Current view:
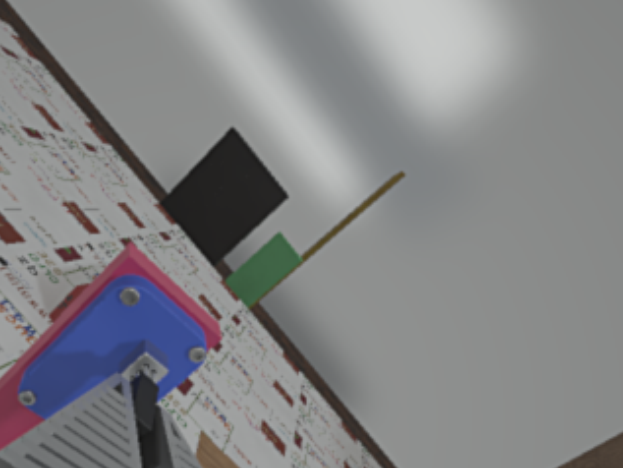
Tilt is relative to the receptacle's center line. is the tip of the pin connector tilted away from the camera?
yes
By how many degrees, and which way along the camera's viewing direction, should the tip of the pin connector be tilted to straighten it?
5.2° toward the camera
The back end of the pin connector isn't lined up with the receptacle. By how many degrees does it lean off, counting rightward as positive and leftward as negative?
-5.9°
